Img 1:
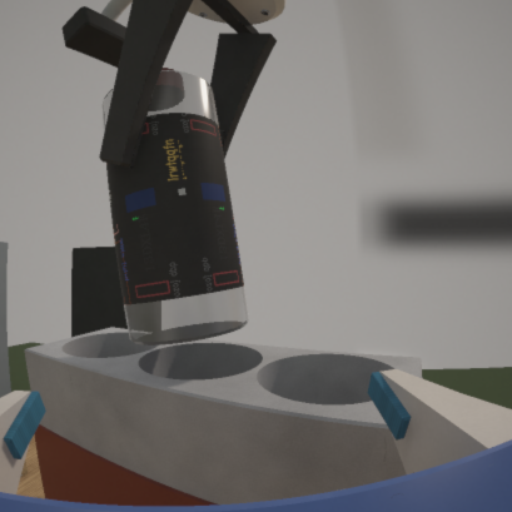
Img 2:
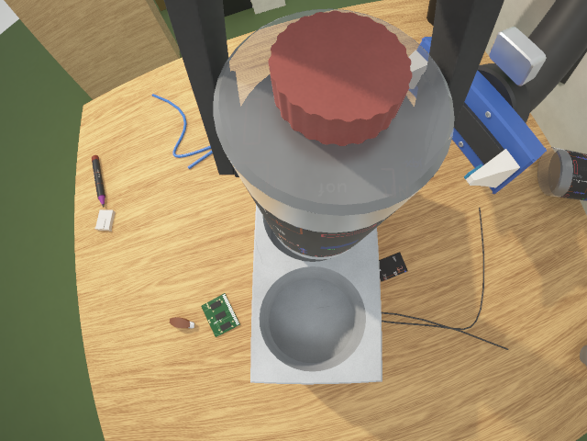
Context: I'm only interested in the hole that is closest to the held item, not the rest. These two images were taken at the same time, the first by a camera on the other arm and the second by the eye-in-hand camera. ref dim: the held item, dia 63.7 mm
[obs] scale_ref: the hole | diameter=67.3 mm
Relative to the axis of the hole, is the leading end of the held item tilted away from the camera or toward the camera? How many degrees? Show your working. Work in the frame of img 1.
If it were straight, the held item would be seen about 77° from end-on
It's seen about 82° from end-on
Its tail end leans 82 - 77 = 5° away from the camera, so its leading end points toward the camera
Final answer: 5 degrees toward
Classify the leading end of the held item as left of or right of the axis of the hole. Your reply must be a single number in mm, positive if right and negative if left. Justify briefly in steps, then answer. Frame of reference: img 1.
Leading end at [189, 332], hole at [200, 358]
Gap along the axis ≈ 15.2 mm
Pushed straight in, it lands at [191, 359]
Its miss has a component of 9.1 px left
Scale that way ≈ 1.85 px/mm
Offset = 9.1 / 1.85 = 4.9 mm
Final answer: -4.9
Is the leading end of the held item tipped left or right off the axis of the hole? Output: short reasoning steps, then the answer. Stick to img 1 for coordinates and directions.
Leading end at [189, 332]
50 mm back along its center line: [175, 238]
If it were straight, that would be at [185, 236]
The difference has a component of 10.7 px left
At about 1.92 px/mm, that's 10.7 / 1.92 = 5.6 mm
Its tail end leans asin(5.6 / 50) = 6° that way, so its leading end points right
Final answer: Right
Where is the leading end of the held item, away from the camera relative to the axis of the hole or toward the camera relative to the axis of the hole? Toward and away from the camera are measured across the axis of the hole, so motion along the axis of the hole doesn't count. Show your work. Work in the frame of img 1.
Img 1: leading end at [189, 332], hole at [200, 358]
Img 2: leading end at [319, 209], hole at [312, 212]
Let g be the gap along the axis, d the offset away from img 1's camera, and s the offset to the right in img 1
s ≈ -4.9 mm
In img 1 it looks 14.1 mm out along the axis: 0.96 g + 0.29 d = 14.1
In img 2 it looks 4.2 mm across the axis (right is positive): -0.79 d - 0.61 s = 4.2
Solving: g = 15.2 mm, d = -1.5 mm
Final answer: Toward
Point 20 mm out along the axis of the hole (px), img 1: [198, 322]
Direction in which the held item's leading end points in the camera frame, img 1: [0.15, 0.99, 0.04]
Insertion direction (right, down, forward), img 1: [0.03, 0.99, 0.11]
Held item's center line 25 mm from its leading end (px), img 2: [320, 199]
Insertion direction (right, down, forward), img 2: [0.02, 0.34, 0.94]
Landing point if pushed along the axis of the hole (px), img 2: [318, 217]
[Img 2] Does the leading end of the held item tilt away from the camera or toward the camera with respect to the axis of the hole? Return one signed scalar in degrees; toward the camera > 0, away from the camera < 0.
-8
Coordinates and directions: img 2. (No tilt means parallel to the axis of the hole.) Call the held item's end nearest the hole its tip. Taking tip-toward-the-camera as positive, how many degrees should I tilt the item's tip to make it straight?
8 degrees
